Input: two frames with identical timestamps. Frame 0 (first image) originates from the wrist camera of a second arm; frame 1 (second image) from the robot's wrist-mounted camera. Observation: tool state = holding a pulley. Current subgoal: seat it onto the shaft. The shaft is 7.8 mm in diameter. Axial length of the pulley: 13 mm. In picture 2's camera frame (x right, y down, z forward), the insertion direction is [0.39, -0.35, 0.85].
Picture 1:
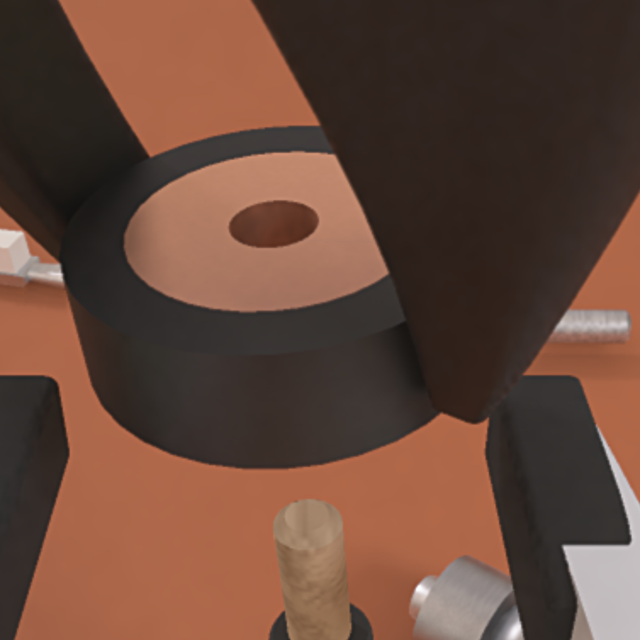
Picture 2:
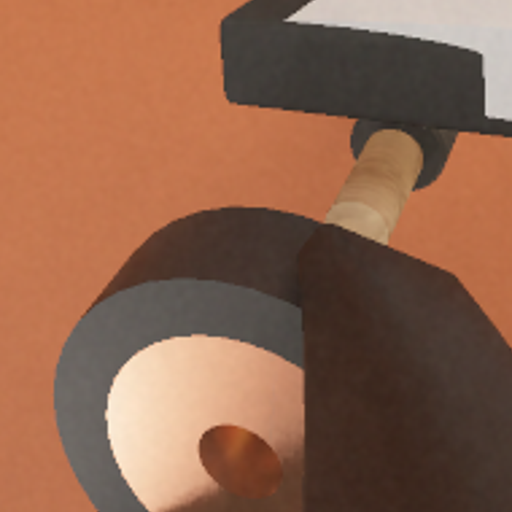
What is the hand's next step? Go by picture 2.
It's lined up and straight, so slide it straight on.
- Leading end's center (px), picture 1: (286, 338)
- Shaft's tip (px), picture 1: (306, 515)
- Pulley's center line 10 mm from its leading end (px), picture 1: (276, 249)
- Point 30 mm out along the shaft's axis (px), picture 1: (281, 291)
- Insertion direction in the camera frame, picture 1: [0.08, 0.75, 0.65]
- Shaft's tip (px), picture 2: (352, 237)
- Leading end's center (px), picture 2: (285, 370)
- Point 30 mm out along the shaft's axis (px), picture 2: (266, 407)
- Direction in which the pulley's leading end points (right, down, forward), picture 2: [0.39, -0.35, 0.85]
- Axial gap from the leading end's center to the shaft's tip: 24.5 mm
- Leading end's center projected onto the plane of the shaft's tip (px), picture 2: (353, 237)
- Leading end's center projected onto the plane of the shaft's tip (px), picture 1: (306, 515)
